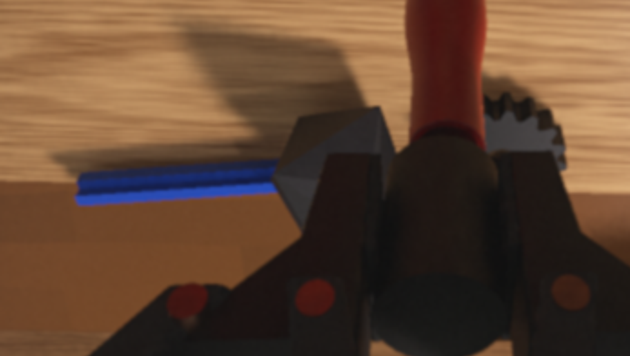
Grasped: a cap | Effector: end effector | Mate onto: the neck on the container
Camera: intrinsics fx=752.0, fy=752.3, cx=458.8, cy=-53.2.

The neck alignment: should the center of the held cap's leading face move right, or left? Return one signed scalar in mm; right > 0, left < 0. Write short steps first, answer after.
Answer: Leading end at (442, 176), neck at (446, 150)
Gap along the axis ≈ 6.7 mm
Pushed straight on, it lands at (442, 147)
Its miss has a component of 4.4 px left
Scale that way ≈ 5.9 px/mm
Offset = 4.4 / 5.9 = 0.7 mm
Answer: 0.7
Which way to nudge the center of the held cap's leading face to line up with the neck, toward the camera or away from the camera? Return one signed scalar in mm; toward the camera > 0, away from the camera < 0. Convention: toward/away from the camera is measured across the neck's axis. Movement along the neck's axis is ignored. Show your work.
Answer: Leading end at (442, 176), neck at (446, 150)
Gap along the axis ≈ 6.7 mm
Pushed straight on, it lands at (442, 147)
Its miss has a component of 3.1 px toward the camera
Scale that way ≈ 4.5 px/mm
Offset = 3.1 / 4.5 = 0.7 mm
Answer: -0.7
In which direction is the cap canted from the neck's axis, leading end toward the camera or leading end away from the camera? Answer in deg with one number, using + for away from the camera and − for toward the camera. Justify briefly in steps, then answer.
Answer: If it were straight, the cap would be seen about 45° from end-on
It's seen about 44° from end-on
Its tail end leans 45 - 44 = 1° toward the camera, so its leading end points away from the camera
Answer: 1
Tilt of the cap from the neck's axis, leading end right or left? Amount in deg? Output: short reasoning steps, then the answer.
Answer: Leading end at (442, 176)
20 mm back along its center line: (439, 283)
If it were straight, that would be at (442, 283)
The difference has a component of 2.6 px left
At about 7.26 px/mm, that's 2.6 / 7.26 = 0.4 mm
Its tail end leans asin(0.4 / 20) = 1° that way, so its leading end points right
Answer: right, 1°
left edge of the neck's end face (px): (407, 151)
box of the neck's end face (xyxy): [407, 120, 485, 179]
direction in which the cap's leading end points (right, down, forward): [0.00, -0.46, 0.89]
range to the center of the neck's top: 13.2 cm
